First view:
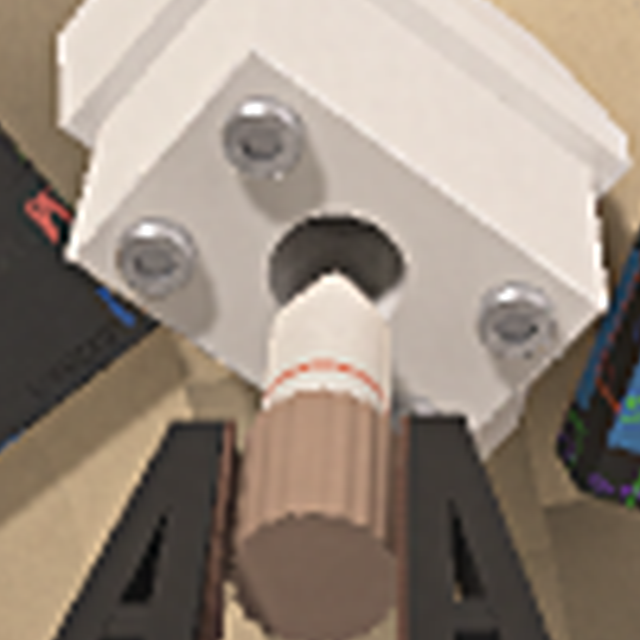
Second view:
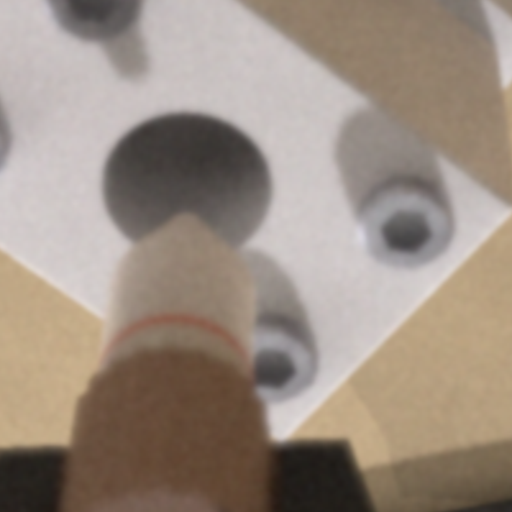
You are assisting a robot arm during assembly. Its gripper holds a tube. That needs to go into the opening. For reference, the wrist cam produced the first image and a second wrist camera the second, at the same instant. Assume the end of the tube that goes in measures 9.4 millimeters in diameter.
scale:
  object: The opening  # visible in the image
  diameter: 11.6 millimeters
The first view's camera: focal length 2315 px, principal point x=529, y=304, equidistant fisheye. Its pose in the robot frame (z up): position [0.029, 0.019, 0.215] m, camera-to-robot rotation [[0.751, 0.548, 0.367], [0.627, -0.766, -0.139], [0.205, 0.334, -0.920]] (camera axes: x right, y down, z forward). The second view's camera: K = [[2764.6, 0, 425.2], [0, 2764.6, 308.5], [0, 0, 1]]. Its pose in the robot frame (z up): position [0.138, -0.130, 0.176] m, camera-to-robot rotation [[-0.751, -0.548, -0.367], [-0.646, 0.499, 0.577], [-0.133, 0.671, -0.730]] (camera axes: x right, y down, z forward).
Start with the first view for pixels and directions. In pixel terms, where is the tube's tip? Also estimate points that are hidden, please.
x=334, y=285
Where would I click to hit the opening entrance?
x=336, y=275
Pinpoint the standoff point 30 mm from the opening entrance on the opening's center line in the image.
x=323, y=488
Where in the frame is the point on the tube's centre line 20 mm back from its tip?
x=324, y=425
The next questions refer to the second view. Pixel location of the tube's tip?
x=186, y=229
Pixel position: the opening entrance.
x=187, y=187
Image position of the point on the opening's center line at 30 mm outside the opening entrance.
x=168, y=435
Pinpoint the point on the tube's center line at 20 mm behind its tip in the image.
x=174, y=392
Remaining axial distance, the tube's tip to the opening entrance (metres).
0.0036 m
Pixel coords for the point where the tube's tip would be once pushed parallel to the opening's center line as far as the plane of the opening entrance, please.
x=188, y=202
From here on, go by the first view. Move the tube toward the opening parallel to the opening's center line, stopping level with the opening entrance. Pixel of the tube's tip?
x=335, y=263
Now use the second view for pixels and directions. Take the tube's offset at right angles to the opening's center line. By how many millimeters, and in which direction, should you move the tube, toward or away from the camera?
1.1 mm toward the camera
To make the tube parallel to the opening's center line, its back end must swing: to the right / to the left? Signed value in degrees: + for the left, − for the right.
0
